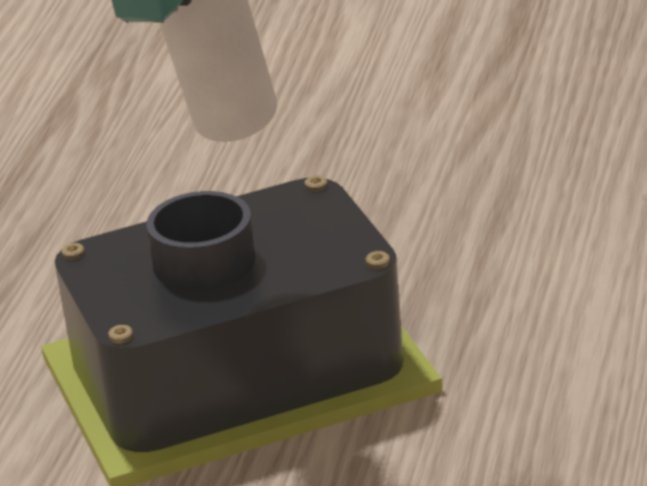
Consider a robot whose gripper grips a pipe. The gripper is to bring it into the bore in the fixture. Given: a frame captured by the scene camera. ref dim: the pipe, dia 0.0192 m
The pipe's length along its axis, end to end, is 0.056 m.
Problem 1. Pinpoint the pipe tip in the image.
(234, 111)

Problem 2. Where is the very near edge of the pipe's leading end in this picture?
(240, 139)

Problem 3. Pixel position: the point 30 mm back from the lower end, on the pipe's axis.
(202, 6)

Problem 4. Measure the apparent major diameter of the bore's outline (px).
90 px

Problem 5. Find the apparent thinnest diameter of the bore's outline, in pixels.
47 px

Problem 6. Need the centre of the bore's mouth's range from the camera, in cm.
50.3 cm

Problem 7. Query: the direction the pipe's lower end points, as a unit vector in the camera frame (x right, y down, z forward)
[0.24, 0.62, 0.75]

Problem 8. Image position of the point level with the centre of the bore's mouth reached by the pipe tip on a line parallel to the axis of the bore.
(248, 229)

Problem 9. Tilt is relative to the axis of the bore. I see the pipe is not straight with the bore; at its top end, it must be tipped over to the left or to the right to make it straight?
It must be tipped to the right.

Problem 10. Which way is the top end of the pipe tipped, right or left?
It's tipped left.

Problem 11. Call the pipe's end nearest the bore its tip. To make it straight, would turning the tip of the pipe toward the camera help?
Yes

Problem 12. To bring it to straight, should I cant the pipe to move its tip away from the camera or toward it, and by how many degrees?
Tip toward the camera, 12.4°

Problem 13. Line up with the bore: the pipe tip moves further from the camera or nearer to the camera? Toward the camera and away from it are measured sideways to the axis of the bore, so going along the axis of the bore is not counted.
Further
